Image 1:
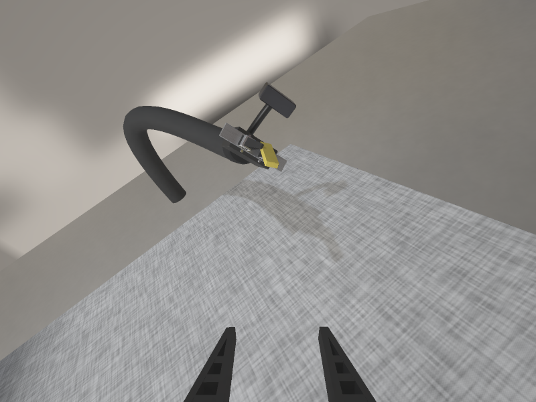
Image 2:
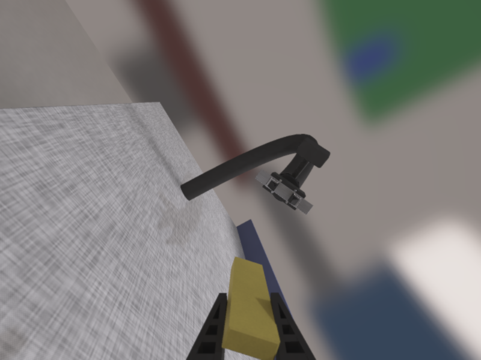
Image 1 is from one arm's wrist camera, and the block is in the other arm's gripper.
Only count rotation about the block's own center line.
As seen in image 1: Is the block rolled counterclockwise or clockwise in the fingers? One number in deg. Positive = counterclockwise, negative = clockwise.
18
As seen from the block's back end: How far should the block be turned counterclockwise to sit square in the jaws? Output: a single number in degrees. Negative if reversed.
18
